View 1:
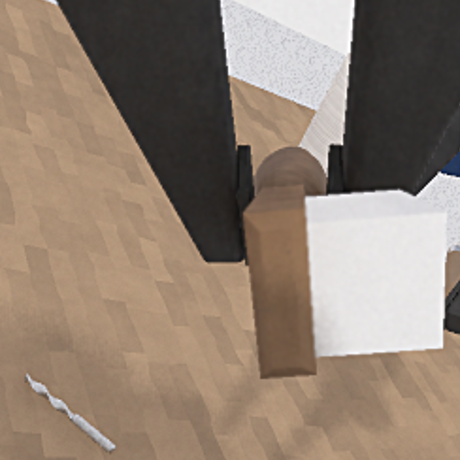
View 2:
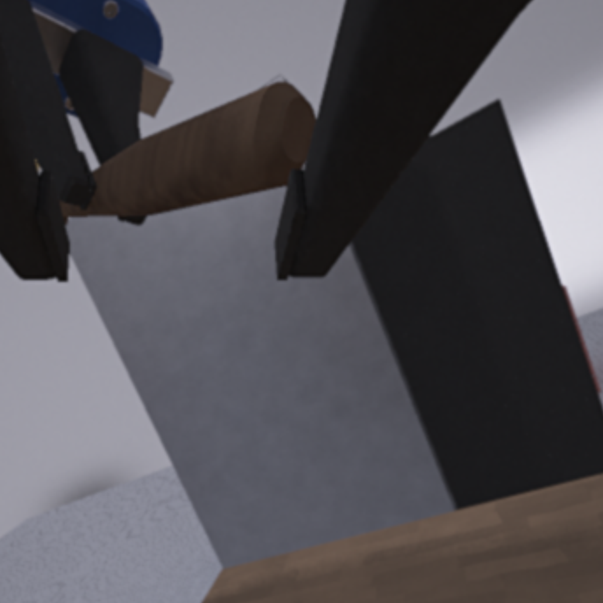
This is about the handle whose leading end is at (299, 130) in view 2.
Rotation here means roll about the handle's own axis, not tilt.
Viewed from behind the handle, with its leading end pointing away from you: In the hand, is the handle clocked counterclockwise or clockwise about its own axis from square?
counterclockwise
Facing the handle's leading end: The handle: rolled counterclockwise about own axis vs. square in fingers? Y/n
no
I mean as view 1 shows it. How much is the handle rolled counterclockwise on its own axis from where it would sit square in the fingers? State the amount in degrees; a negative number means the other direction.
3.9
